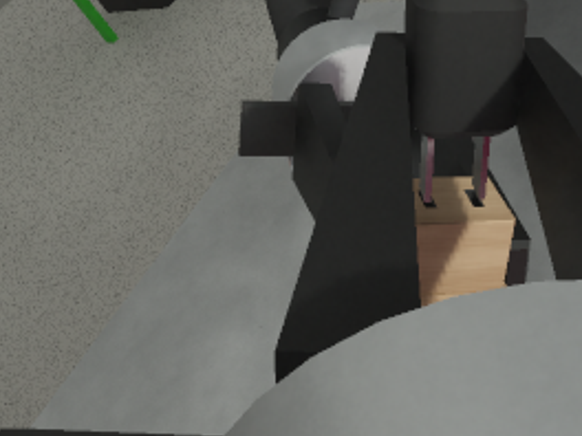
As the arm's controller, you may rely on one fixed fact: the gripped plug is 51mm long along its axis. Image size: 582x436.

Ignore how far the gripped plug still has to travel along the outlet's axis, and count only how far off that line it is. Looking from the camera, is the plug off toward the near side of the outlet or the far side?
Near side
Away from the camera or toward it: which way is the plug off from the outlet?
toward
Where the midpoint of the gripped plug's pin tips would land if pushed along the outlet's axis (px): (445, 232)
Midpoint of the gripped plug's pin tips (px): (451, 194)
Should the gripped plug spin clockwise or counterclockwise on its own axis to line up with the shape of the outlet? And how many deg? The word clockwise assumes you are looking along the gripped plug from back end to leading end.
4 degrees counterclockwise
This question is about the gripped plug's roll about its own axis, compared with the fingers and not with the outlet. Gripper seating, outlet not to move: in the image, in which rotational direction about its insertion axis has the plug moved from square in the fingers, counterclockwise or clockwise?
Counterclockwise
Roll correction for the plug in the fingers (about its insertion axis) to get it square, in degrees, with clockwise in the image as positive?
9°
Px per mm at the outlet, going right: 4.0
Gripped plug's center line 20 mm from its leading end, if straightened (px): (464, 115)
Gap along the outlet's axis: 10.3 mm
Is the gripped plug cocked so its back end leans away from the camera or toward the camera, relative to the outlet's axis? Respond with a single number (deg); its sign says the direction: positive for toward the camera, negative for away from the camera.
2
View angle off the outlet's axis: 59 degrees
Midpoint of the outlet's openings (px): (450, 198)
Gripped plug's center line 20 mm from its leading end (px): (457, 116)
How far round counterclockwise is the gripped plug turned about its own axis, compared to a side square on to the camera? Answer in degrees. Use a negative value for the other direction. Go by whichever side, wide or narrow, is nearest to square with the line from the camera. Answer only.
15
